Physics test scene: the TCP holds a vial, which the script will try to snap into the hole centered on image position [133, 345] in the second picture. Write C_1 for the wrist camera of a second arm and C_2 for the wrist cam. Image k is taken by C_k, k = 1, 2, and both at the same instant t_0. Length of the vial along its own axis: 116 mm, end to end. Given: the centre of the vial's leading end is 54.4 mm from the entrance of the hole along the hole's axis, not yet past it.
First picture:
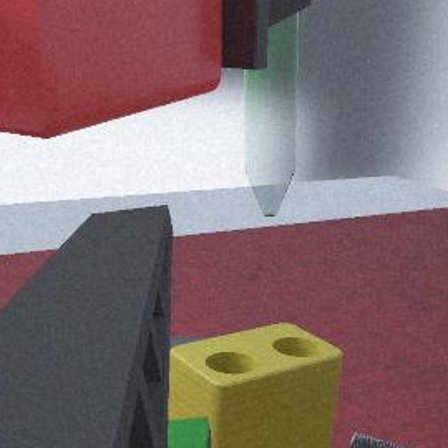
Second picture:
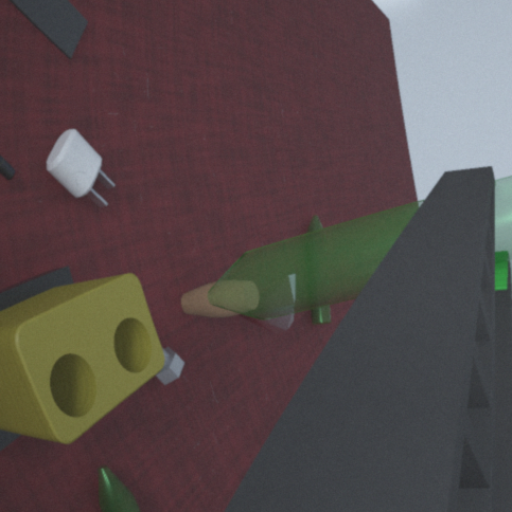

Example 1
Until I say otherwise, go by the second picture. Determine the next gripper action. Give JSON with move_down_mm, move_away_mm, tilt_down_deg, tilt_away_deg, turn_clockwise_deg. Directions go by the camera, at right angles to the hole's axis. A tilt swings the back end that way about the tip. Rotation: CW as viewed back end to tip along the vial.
{"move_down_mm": 13.4, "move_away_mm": 12.2, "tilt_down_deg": 5, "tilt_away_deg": 3, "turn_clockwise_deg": 0}
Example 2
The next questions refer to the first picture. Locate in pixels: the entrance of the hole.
(296, 346)
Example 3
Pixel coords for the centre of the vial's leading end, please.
(269, 215)
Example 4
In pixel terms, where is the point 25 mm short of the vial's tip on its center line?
(270, 153)
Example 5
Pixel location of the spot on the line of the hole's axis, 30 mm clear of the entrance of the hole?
(303, 280)
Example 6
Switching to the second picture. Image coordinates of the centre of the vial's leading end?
(212, 297)
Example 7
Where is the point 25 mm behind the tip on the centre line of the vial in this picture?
(276, 280)
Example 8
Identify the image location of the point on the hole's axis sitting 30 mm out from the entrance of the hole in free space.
(186, 341)
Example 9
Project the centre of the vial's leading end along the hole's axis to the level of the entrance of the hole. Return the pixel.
(106, 311)
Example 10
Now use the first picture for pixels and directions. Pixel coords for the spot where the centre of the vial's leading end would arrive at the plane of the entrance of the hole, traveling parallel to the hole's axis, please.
(259, 336)
